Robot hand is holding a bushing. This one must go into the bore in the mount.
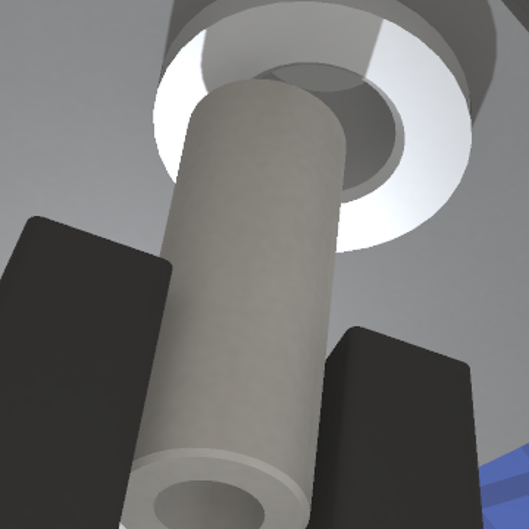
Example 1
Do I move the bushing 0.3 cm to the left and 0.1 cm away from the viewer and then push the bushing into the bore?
No. That move goes the wrong way. Swing the bushing's tail end 2° toward the viewer, pivoting on its tip. Move the bushing 0.3 cm to the right and 0.1 cm away from the viewer. Then guide it straight in.
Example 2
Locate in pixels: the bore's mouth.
(314, 137)
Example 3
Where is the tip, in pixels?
(267, 142)
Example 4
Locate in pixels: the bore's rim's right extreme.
(394, 147)
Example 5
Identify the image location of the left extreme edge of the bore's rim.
(232, 127)
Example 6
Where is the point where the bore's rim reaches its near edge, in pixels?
(321, 71)
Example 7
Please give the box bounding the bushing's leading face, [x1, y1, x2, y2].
[187, 79, 346, 199]
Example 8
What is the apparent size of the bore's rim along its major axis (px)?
164 px
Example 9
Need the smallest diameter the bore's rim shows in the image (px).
127 px
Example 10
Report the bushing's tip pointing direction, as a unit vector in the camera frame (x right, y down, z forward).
[0.00, -0.76, 0.65]
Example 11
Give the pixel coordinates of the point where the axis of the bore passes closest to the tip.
(312, 158)
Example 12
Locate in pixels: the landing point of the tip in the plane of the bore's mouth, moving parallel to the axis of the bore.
(269, 121)
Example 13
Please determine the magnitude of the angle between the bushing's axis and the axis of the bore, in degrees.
3°
